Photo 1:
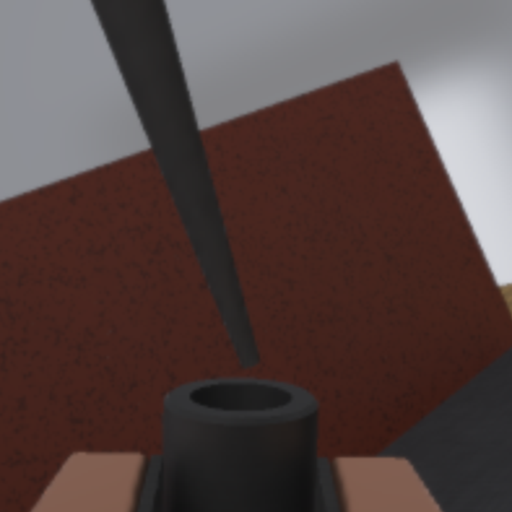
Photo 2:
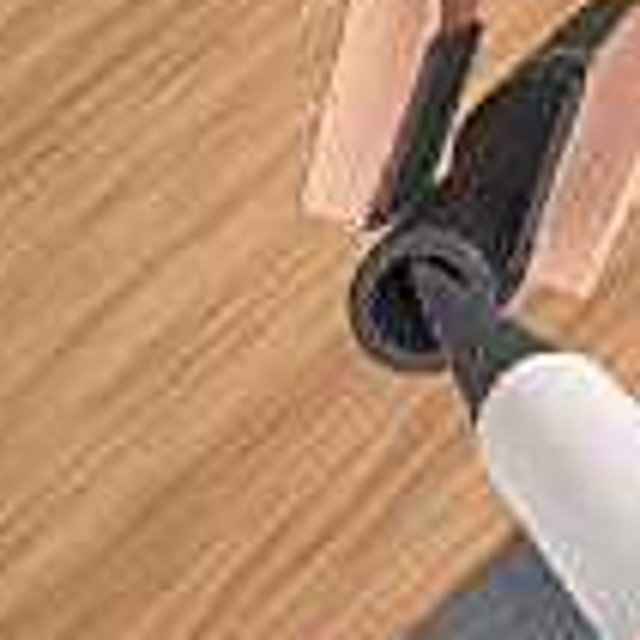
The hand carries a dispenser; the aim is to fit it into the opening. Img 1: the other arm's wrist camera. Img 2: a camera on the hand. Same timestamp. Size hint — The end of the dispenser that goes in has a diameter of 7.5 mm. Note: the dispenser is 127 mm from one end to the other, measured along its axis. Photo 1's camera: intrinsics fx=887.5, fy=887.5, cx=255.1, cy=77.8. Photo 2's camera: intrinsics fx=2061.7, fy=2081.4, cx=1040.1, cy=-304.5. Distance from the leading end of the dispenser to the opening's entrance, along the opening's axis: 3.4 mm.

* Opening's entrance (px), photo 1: (241, 396)
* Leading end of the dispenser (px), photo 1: (251, 363)
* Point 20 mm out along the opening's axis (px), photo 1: (246, 142)
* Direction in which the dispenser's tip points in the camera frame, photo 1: [0.31, 0.95, 0.08]
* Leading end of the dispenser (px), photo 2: (418, 268)
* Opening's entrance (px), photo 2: (421, 303)
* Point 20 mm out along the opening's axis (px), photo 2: (360, 379)
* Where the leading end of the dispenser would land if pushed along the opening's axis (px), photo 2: (427, 257)
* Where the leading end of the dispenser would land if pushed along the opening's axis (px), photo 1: (250, 410)

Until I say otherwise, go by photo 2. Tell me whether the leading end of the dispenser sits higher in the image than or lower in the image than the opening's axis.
Higher

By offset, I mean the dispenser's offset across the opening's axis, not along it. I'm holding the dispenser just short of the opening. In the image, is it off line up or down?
up

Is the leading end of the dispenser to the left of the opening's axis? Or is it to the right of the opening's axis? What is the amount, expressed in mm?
0.5 mm right

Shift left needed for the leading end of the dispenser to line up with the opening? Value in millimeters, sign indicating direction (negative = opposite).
0.5

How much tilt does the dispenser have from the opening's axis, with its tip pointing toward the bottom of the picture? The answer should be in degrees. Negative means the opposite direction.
2

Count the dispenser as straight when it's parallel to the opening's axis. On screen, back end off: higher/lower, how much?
Higher, 2°

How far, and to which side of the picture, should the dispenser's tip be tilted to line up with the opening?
21° to the right

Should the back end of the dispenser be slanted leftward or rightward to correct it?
It should be slanted leftward.
